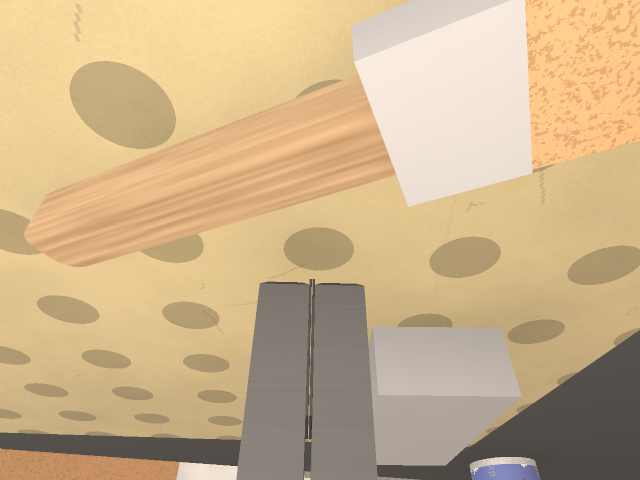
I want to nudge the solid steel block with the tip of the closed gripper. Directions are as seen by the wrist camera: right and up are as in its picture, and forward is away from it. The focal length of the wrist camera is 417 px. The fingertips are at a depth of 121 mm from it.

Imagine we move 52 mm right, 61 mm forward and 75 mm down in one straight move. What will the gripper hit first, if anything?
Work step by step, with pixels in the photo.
Path of the gripper's tip: (311, 298) to (433, 451)
Height above the table: 15 mm to 34 mm
After 41 mm, a finger hits the solid steel block at (406, 395).
Answer: The solid steel block

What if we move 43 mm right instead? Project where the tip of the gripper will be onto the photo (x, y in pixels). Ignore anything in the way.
(459, 298)

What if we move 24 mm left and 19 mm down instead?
(230, 363)

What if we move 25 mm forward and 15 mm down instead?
(313, 329)

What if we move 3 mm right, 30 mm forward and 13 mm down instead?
(320, 321)

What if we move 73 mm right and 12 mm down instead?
(564, 340)
